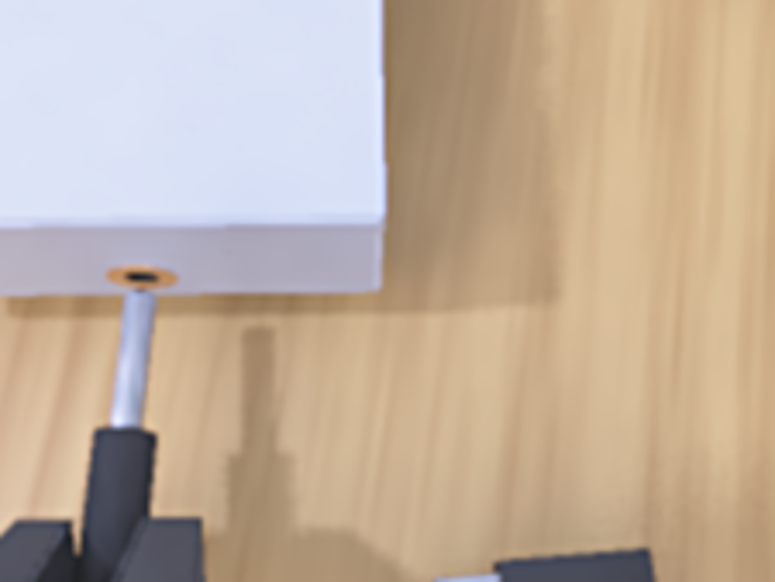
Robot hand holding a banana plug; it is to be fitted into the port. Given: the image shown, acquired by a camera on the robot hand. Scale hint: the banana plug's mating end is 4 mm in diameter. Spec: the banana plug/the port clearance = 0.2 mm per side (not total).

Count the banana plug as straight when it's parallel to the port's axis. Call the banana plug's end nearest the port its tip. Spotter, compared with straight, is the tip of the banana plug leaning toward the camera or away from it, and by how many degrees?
Away from the camera, 5°
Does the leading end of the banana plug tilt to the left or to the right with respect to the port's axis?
Right
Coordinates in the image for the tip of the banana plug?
x=141, y=294
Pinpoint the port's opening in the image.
x=142, y=277
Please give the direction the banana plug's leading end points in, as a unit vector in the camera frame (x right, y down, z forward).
[0.01, -0.93, 0.37]
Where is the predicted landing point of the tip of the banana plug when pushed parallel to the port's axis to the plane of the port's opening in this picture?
x=142, y=278
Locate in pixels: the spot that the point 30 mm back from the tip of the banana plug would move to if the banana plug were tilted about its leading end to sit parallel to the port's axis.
x=128, y=539
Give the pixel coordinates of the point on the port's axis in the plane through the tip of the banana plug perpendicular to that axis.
x=141, y=292
